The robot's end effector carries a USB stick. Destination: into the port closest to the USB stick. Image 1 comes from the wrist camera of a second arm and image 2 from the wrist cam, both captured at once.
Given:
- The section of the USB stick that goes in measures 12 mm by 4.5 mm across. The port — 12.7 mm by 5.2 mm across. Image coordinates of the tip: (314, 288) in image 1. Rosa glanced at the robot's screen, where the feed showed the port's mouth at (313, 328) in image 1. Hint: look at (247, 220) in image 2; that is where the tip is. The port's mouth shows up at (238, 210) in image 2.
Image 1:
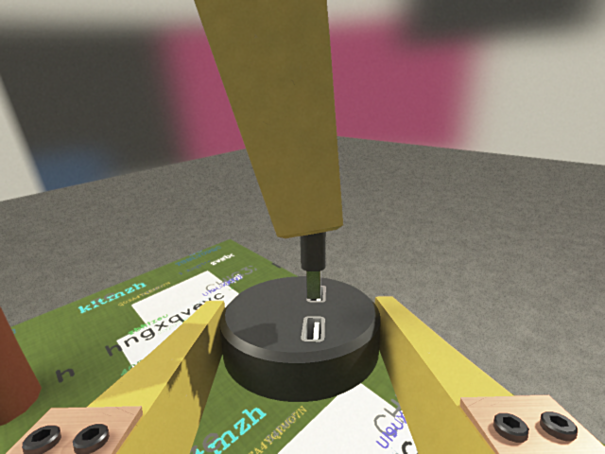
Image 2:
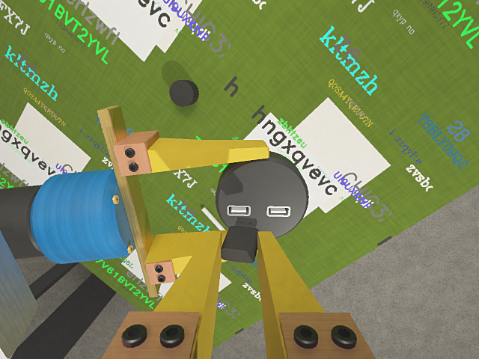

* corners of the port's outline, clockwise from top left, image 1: (307, 318), (321, 318), (320, 339), (304, 339)
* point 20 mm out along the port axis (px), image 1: (312, 272)
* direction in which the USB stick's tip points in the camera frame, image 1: [0.02, 0.90, 0.43]
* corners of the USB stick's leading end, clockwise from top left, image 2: (237, 216), (257, 218), (257, 225), (237, 223)
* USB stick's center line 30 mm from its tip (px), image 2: (238, 252)
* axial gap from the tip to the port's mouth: 12.1 mm
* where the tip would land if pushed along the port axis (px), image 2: (246, 211)
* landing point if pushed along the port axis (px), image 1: (314, 320)
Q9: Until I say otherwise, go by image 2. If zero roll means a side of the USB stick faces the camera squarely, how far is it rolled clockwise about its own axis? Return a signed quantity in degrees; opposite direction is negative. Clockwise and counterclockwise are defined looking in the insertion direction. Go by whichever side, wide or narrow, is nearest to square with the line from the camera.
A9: -13
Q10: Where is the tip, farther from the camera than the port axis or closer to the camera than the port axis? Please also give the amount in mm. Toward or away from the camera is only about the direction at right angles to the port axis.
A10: farther, 0.3 mm
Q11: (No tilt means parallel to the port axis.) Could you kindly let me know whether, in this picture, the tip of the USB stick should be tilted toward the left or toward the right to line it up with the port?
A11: The tip should be tilted toward the left.
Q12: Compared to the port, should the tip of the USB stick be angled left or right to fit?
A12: Left.
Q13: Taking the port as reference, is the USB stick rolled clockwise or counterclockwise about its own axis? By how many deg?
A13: counterclockwise, 1°
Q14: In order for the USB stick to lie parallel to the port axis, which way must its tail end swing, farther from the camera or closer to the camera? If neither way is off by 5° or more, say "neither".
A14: neither
